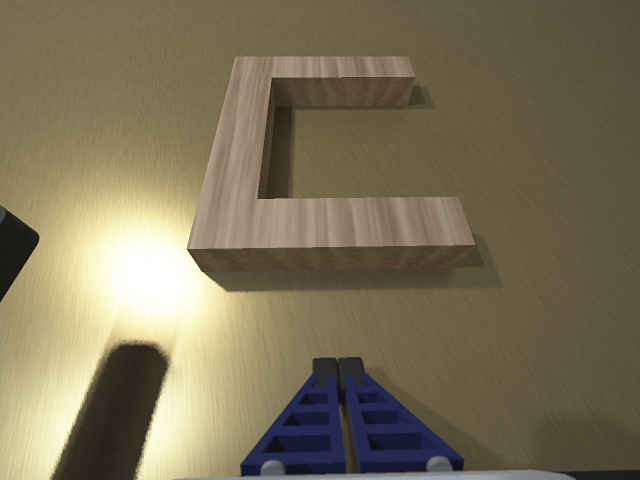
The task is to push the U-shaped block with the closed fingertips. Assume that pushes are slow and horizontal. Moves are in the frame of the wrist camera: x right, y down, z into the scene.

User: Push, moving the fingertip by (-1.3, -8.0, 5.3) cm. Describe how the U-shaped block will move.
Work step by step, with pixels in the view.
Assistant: The push goes from (337, 366) to (308, 182).
In the view, it goes mostly up.
The center of mass is at (301, 142). Projected to the push's height, it's at (301, 137).
The push's line passes through the center of mass.
Pushing up, through the center of mass, slides it with almost no turn.
Answer: It slides along with almost no turn.
